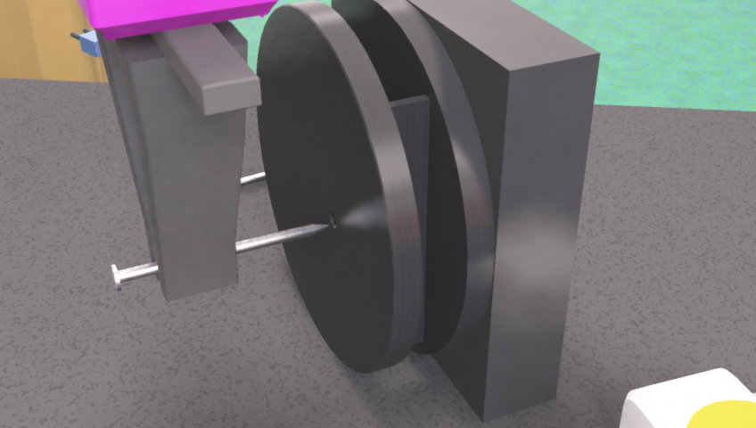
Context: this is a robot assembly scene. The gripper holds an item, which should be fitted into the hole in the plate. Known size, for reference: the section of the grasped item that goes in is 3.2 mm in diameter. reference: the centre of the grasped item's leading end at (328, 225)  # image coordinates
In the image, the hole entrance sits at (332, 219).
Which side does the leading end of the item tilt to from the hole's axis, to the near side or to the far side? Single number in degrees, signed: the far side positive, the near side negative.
0
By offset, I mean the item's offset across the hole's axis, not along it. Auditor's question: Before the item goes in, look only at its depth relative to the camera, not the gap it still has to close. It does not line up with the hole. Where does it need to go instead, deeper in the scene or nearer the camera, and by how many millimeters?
Deeper in the scene, 1.8 mm
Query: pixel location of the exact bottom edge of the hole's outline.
(334, 225)
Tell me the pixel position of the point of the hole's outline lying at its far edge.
(330, 220)
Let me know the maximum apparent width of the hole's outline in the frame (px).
13 px
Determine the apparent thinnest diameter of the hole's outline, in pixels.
4 px
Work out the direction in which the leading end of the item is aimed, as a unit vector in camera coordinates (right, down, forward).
[0.91, -0.22, 0.34]
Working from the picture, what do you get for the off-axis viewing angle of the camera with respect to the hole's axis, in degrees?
72°
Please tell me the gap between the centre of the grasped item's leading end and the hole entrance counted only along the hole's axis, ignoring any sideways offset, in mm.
2.1 mm
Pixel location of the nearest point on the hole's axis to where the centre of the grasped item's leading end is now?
(325, 221)
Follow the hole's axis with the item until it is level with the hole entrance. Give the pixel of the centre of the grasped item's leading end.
(335, 223)
